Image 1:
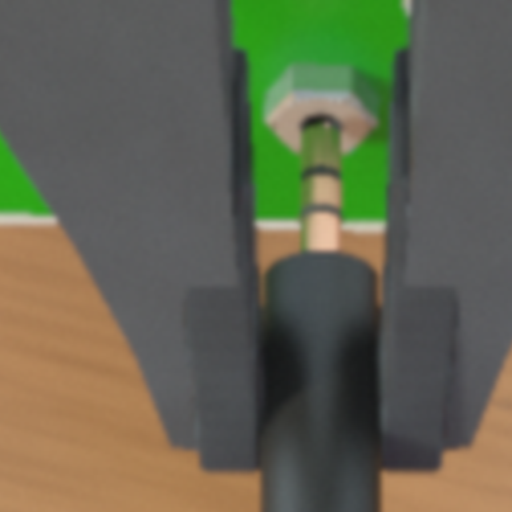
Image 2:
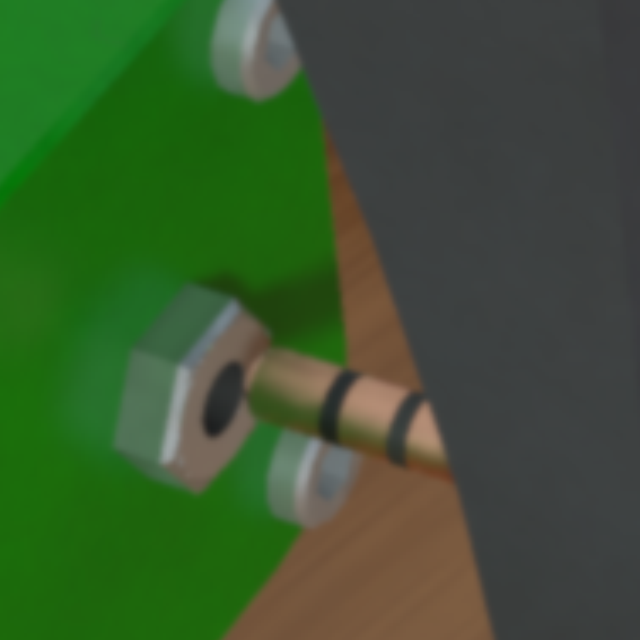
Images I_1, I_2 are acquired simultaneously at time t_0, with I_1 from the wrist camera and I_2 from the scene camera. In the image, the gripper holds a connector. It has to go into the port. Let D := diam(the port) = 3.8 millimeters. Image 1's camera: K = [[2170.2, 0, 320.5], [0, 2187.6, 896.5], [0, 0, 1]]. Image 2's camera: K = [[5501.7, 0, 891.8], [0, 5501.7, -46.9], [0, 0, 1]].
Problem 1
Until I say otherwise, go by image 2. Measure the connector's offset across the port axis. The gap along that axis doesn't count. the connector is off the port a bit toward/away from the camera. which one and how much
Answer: toward, 1.6 mm

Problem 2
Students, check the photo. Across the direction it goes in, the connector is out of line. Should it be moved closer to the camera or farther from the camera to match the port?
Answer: Farther
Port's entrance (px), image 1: (321, 126)
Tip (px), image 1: (321, 133)
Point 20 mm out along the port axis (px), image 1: (315, 338)
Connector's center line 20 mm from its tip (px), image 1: (321, 348)
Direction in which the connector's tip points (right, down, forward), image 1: [0.00, -0.96, 0.27]
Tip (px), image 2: (257, 380)
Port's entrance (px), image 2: (222, 399)
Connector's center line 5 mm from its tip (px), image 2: (352, 411)
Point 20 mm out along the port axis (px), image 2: (601, 531)
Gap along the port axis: 2.1 mm
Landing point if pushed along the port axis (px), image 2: (218, 366)
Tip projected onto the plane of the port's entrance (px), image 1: (321, 111)
